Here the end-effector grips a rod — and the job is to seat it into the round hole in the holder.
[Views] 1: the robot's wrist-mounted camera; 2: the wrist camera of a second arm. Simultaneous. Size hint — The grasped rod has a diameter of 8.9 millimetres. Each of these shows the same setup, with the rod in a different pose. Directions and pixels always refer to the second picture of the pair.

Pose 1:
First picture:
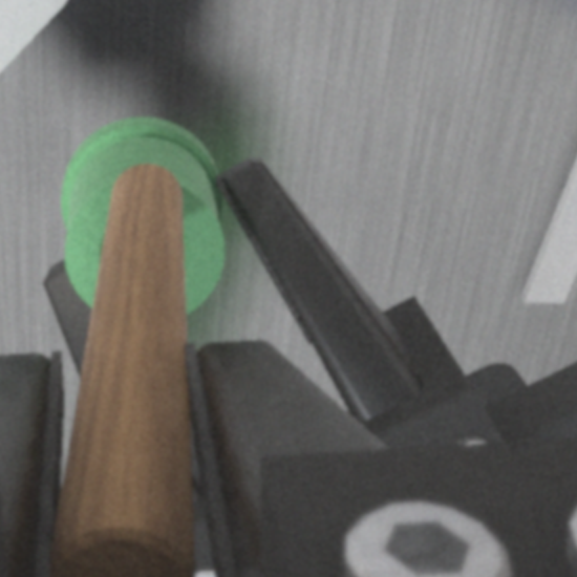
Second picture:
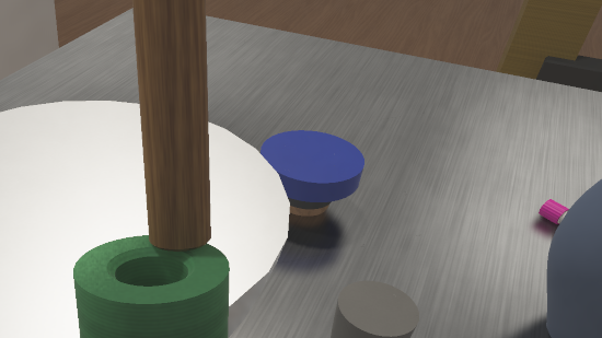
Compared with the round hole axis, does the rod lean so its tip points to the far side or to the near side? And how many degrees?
Near side, 2.6 degrees

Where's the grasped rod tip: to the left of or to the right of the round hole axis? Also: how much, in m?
Right, 0.004 m

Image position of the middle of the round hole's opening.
(151, 265)

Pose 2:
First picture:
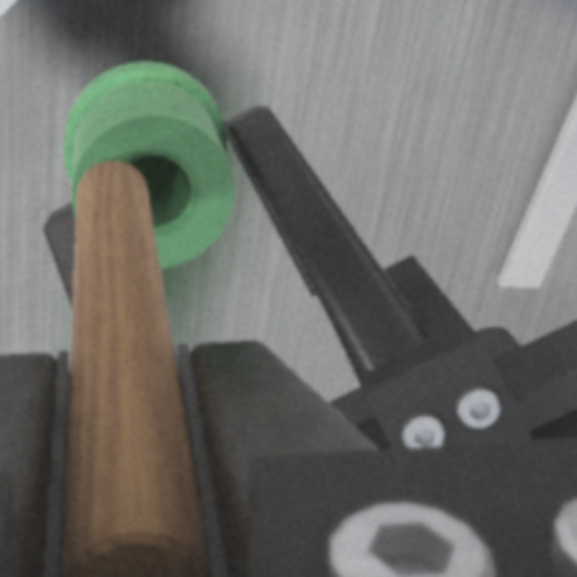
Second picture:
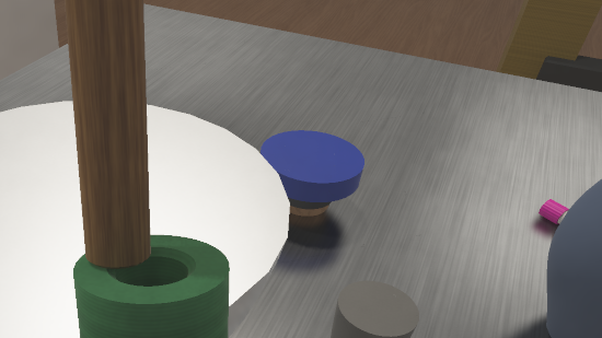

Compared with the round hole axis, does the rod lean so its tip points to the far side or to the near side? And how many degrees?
Near side, 0.9 degrees

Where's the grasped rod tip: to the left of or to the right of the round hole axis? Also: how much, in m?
Left, 0.004 m

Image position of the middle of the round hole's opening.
(151, 265)

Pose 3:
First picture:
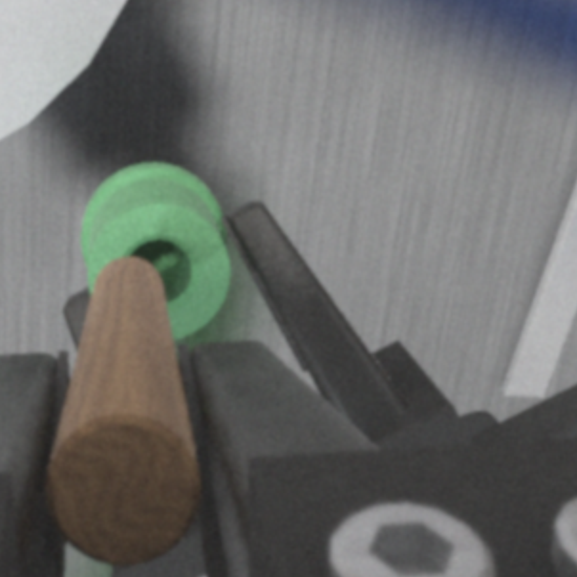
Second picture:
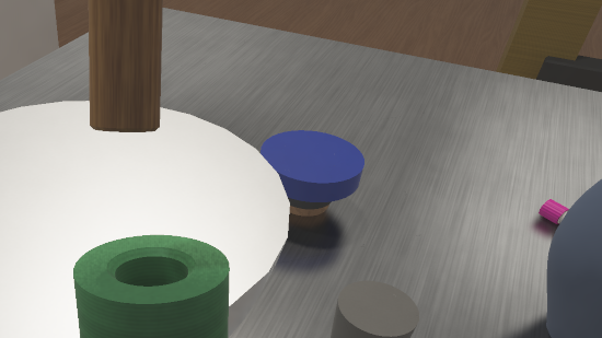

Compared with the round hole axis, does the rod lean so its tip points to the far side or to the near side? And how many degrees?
Near side, 8.6 degrees

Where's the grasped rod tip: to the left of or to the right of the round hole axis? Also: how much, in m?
Left, 0.003 m

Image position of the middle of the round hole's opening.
(151, 265)

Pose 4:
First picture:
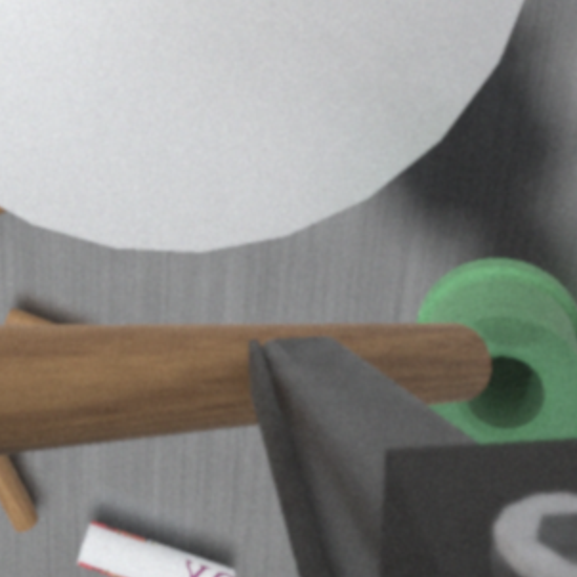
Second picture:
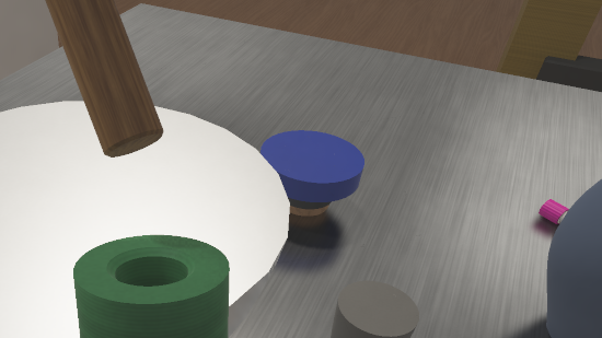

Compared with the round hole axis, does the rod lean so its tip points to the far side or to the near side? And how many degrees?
Near side, 26.3 degrees

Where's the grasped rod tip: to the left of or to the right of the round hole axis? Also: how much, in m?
Left, 0.001 m

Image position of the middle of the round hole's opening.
(151, 265)
